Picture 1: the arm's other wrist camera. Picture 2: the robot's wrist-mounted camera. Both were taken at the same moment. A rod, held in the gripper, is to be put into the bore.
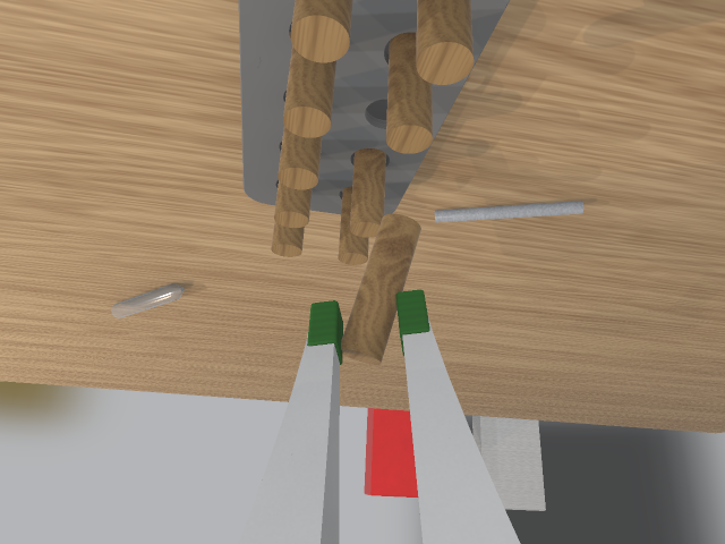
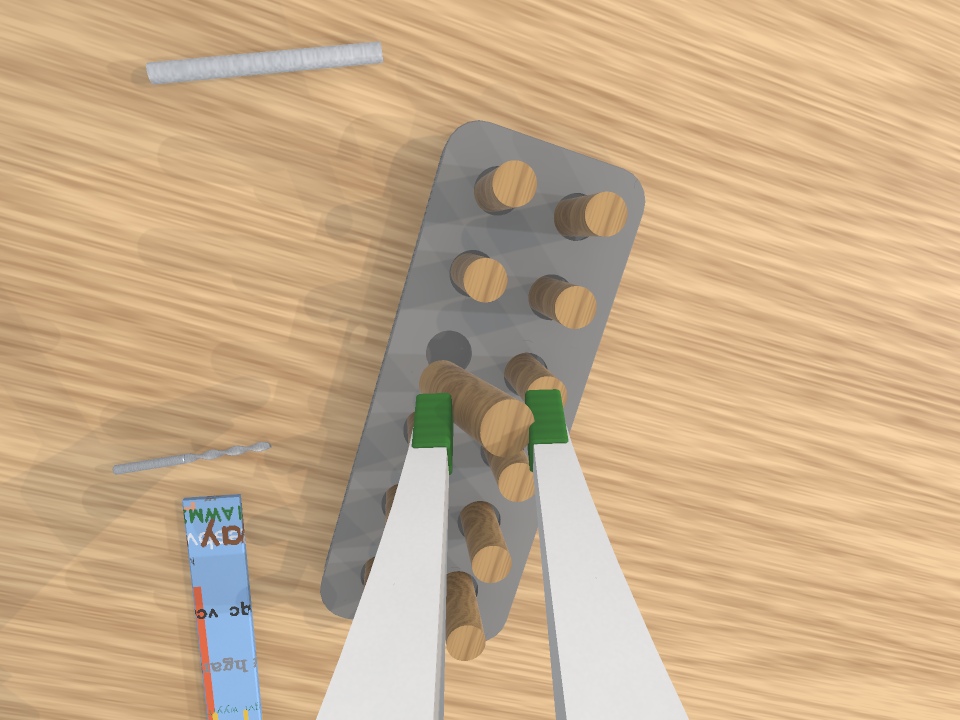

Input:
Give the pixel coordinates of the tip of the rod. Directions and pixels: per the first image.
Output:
[401, 224]
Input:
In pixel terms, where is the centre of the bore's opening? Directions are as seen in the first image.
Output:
[387, 114]
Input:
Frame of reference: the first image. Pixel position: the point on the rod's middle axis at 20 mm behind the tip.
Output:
[384, 279]
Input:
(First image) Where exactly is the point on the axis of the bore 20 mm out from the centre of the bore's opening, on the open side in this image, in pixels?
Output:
[385, 161]
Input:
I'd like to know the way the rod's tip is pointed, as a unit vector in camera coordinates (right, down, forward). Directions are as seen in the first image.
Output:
[0.30, -0.89, 0.35]
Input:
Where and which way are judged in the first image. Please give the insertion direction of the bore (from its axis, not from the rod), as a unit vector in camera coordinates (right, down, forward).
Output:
[0.05, -0.92, 0.38]
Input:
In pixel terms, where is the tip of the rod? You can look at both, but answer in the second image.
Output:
[441, 382]
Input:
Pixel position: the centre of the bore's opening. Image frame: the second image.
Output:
[449, 353]
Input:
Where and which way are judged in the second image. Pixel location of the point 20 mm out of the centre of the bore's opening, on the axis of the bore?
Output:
[454, 364]
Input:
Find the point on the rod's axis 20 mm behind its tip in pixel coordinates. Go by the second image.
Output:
[466, 400]
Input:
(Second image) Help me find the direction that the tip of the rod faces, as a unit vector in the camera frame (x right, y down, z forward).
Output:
[-0.38, -0.19, 0.91]
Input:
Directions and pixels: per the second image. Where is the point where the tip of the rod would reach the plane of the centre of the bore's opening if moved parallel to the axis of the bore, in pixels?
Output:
[432, 354]
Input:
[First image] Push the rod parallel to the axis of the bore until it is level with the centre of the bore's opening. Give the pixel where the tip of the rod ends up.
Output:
[403, 113]
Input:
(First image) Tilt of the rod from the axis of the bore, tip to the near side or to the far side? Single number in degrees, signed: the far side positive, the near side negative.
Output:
-0.3
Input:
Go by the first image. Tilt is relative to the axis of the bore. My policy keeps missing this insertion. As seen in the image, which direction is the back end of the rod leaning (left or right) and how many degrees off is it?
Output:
Left, 14.8 degrees
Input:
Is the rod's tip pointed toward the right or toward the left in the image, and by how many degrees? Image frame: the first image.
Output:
Toward the right, 14.8°
